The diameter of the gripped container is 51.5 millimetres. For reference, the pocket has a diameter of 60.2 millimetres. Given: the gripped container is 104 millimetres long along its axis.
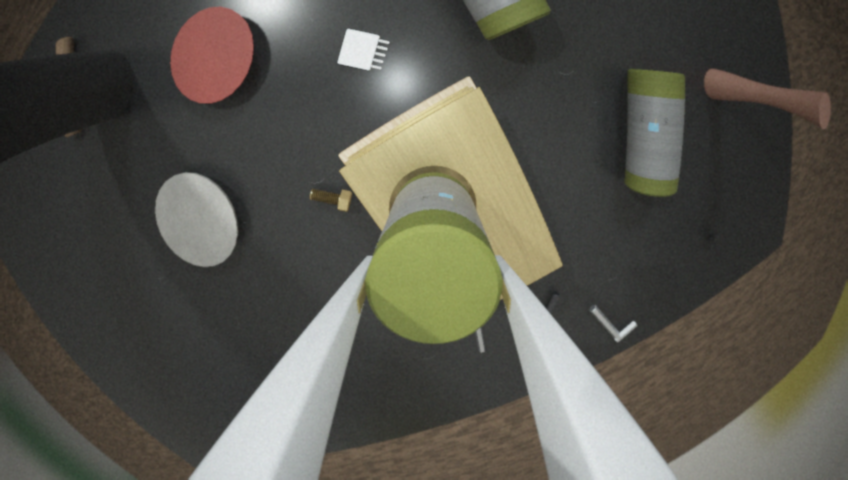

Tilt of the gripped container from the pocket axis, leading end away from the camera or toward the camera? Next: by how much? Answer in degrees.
6.3° away

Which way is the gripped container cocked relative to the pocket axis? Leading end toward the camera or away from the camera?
away

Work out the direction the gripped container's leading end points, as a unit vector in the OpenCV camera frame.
[0.02, -0.38, 0.93]

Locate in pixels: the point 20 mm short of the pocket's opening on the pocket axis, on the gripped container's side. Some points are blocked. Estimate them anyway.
(436, 220)

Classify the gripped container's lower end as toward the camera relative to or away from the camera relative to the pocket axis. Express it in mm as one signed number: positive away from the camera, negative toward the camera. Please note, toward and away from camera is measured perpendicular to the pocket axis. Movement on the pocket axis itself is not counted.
-2

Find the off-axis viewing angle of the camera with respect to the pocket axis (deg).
22.1

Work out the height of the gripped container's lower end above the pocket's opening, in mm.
10

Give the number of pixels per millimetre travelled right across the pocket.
1.5

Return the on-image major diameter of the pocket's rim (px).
88

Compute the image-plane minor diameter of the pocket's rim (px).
81

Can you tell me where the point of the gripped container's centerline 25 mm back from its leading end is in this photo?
(433, 223)

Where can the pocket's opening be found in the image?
(433, 208)

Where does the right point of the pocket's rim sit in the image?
(475, 197)

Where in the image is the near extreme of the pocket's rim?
(422, 167)

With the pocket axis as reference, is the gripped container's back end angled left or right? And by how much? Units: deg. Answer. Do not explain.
4.1° left

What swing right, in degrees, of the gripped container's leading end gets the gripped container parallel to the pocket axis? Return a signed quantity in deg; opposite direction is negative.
-4.1

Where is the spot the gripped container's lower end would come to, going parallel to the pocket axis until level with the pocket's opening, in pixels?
(432, 205)

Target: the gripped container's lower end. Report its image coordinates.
(433, 210)
